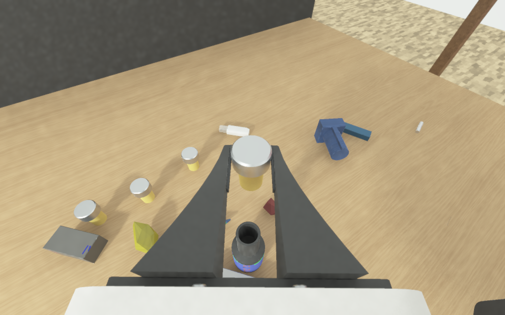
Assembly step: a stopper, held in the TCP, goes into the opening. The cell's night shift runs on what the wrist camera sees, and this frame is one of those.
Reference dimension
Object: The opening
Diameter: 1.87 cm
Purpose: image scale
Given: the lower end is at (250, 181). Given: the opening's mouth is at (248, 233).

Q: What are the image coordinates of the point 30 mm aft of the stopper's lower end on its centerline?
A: (251, 155)

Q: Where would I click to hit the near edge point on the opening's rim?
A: (248, 243)

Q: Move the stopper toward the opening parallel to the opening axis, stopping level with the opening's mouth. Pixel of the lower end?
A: (250, 217)

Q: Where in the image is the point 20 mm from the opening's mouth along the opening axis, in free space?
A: (248, 225)

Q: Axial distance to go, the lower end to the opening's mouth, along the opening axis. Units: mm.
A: Hard to tell from this far: roughly 57 to 80 mm. A closer look would settle it.

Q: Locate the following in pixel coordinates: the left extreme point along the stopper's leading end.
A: (239, 180)

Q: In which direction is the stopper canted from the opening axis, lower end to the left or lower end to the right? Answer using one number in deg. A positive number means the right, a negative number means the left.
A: 0.0

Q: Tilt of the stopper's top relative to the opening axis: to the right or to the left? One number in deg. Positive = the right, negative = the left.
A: 0.0

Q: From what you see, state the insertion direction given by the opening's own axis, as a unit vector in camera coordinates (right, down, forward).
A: [-0.01, 0.62, 0.79]

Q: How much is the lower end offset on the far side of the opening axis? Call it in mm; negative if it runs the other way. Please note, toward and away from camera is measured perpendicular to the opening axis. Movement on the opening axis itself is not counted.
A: 15.5

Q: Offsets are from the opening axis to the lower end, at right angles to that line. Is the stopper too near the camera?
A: No

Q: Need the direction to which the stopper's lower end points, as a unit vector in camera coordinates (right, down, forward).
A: [-0.01, 0.62, 0.79]
